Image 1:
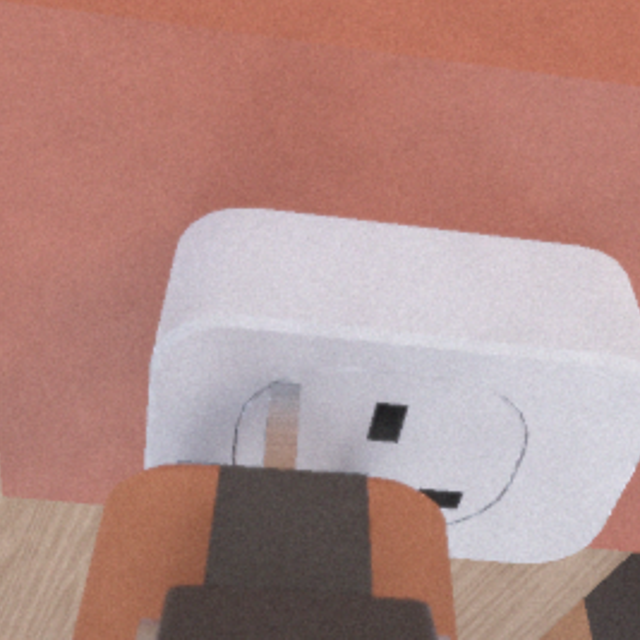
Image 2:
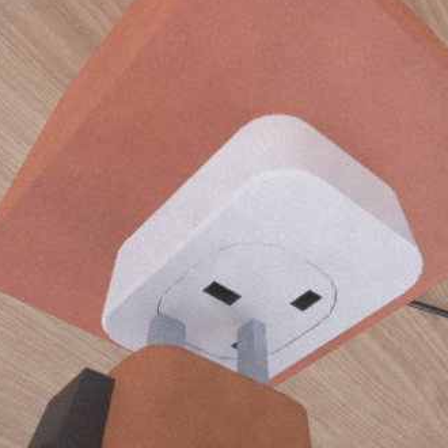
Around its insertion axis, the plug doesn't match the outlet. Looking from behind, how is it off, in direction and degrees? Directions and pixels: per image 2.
Counter-clockwise by 2°
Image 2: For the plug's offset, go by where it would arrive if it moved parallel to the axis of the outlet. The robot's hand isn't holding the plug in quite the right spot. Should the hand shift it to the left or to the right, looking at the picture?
It should shift it to the right.
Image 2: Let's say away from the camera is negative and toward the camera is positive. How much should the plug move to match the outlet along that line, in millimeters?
+9 mm
